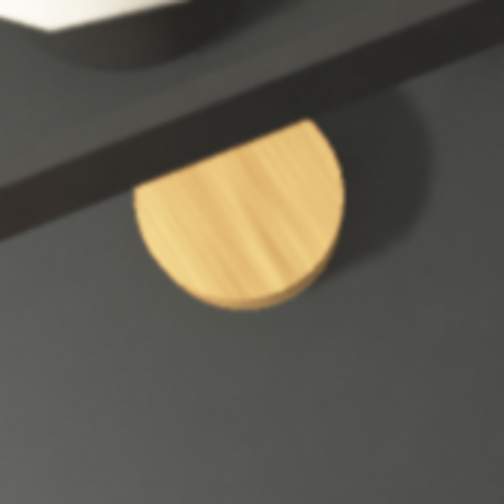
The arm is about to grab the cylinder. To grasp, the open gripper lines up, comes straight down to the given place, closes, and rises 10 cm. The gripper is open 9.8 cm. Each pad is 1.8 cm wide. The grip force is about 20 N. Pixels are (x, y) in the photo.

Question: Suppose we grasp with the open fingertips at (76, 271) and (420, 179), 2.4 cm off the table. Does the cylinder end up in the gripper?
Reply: Yes.
